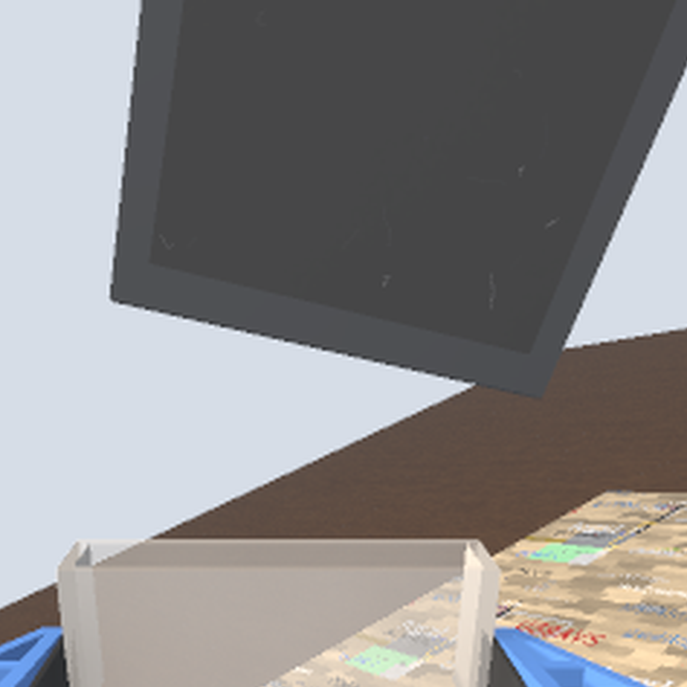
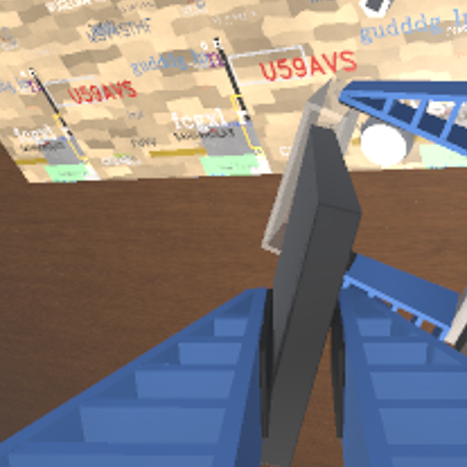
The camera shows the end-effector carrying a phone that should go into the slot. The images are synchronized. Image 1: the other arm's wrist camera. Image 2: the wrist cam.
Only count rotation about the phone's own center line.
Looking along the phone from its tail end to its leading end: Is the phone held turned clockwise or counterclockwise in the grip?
clockwise
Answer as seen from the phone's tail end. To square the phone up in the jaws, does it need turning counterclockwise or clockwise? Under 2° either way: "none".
counterclockwise
